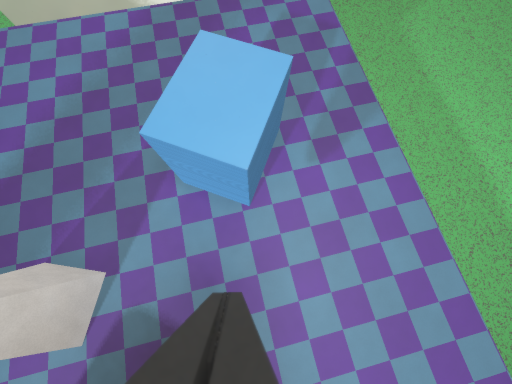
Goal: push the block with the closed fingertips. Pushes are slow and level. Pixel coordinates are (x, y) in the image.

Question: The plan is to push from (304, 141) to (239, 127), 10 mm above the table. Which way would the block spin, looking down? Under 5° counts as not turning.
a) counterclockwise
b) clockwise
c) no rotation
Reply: a
